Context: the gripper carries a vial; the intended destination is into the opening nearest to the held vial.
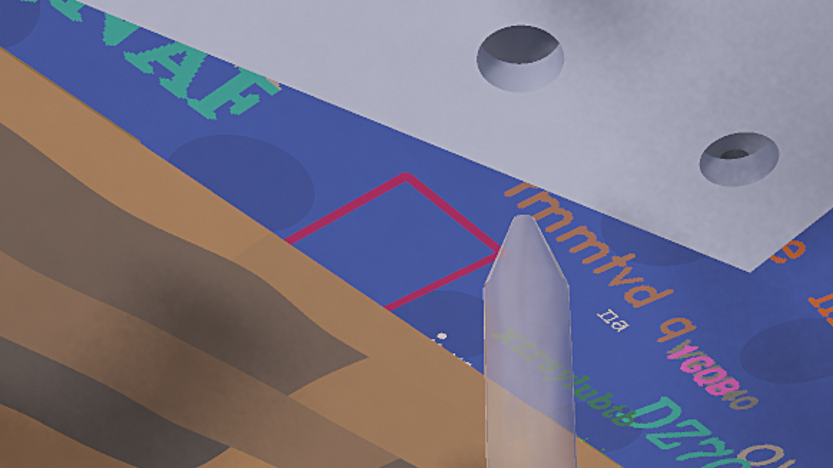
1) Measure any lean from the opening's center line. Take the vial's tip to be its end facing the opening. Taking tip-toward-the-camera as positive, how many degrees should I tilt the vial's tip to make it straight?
-13 degrees
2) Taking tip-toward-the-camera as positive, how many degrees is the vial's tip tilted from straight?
13 degrees
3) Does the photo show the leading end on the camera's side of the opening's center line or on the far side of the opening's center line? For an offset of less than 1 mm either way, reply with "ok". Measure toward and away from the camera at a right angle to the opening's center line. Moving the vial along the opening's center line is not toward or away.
far side
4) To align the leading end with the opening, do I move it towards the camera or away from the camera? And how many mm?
3.3 mm towards
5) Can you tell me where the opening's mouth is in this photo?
(520, 60)
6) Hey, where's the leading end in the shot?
(523, 219)
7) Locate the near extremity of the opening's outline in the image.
(519, 25)
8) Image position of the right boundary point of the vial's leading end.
(534, 218)
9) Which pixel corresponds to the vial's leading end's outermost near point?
(523, 214)
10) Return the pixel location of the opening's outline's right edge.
(564, 59)
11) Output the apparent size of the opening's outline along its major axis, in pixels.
87
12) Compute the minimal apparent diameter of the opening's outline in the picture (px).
67
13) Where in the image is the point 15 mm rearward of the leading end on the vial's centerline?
(527, 347)
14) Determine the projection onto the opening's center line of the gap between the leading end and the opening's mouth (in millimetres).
21.5
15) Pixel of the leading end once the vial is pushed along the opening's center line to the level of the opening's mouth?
(521, 80)
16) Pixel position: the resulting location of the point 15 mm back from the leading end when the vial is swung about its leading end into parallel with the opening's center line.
(525, 332)
